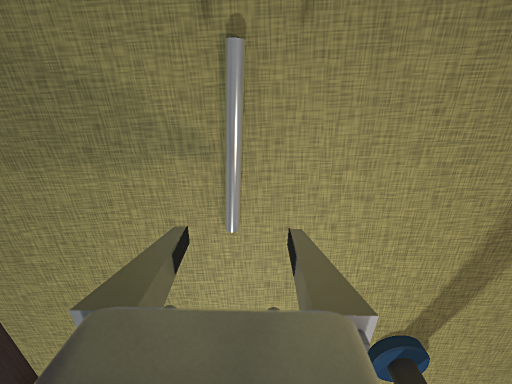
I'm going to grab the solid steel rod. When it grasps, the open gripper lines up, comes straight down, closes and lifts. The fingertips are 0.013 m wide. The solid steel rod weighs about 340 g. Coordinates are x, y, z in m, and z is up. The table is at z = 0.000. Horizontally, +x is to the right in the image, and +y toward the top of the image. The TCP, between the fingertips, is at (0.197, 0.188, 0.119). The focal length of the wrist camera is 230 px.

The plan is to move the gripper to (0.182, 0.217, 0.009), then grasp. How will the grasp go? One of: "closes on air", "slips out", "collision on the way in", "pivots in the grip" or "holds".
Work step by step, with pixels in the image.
Open fingertips: (200, 149) and (262, 150)
Their height above the table: 0.009 m
Way in: clear.
The fingers overlap it by 0.008 m from their tips.
Width at the pads: 0.016 m
Once gripped, the pads press on it about 5° from head-on.
Weight: about 340 g
Center of mass: (233, 149), 0.001 m horizontally from the middle of where it's gripped
The pads can hold that.
Answer: holds

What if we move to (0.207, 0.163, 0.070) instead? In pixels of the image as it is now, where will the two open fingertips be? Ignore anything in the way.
(219, 226) and (291, 228)

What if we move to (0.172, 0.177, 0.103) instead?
(163, 234) and (251, 236)

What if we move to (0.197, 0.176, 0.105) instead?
(195, 237) and (284, 239)

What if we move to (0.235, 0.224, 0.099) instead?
(248, 170) and (344, 173)
